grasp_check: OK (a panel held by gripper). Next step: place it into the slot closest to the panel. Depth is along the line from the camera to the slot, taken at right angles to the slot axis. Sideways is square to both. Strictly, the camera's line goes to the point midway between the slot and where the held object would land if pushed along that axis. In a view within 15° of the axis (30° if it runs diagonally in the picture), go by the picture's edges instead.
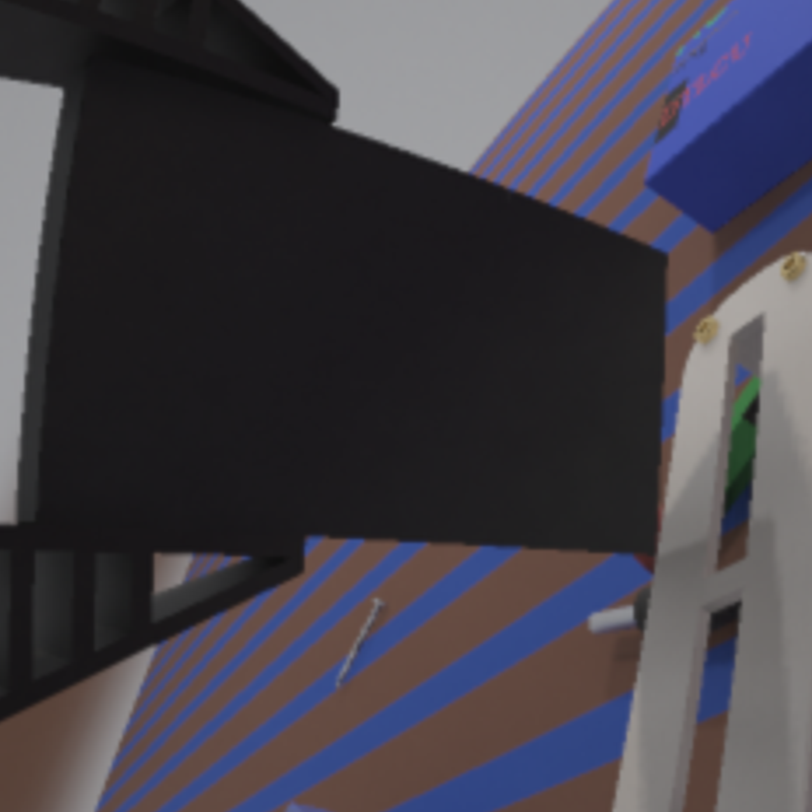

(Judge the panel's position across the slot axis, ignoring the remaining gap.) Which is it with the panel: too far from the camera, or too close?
Too far from the camera, 8.7 mm.
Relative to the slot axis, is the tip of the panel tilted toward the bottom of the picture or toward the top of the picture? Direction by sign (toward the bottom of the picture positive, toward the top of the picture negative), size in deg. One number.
-12
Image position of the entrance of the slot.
(738, 433)
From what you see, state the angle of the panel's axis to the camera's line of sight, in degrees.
39°
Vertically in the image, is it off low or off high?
Low
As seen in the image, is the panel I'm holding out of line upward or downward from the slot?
downward
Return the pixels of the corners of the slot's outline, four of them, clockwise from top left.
(729, 335), (765, 310), (746, 557), (702, 579)
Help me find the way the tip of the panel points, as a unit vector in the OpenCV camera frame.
[0.73, 0.01, 0.68]
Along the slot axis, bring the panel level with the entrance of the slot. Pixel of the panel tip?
(696, 436)
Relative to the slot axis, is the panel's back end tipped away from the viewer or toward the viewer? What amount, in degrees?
toward, 29°
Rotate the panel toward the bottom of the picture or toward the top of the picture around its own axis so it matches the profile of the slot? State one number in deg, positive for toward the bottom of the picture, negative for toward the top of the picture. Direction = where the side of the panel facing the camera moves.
-21
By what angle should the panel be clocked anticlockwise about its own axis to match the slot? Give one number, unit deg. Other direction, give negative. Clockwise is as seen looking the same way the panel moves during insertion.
+21
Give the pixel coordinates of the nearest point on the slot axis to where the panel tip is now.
(685, 396)
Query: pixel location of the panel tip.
(645, 402)
